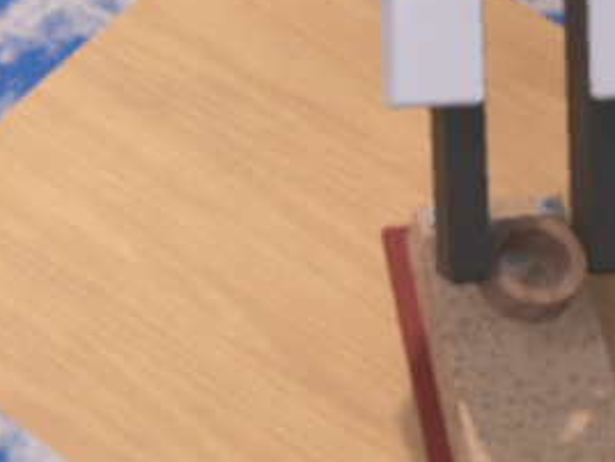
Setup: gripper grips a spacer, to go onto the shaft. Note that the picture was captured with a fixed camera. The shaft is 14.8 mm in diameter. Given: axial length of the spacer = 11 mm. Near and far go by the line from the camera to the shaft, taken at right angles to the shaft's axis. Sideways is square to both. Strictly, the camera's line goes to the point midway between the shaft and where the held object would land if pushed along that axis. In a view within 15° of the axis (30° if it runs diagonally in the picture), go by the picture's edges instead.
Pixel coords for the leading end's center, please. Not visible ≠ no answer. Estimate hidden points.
[525, 281]
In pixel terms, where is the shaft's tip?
[508, 240]
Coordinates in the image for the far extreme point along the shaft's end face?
[517, 219]
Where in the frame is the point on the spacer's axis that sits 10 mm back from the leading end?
[534, 260]
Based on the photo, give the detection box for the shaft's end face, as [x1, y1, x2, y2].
[481, 217, 535, 264]
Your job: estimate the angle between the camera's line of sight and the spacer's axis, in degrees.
33
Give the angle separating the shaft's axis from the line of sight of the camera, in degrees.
35
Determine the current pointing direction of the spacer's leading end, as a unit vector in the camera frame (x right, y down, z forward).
[-0.08, 0.54, 0.84]
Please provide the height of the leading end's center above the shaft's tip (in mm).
9
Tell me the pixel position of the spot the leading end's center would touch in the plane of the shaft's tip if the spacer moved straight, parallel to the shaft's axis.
[518, 297]
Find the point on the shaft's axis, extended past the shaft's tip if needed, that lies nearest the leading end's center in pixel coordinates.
[515, 223]
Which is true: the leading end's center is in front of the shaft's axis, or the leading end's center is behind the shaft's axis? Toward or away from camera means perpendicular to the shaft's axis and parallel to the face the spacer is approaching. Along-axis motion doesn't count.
in front
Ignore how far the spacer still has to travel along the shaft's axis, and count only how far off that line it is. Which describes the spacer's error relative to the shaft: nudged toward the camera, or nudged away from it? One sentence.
It's nudged toward the camera.
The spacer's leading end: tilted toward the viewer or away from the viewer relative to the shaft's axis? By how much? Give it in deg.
0°
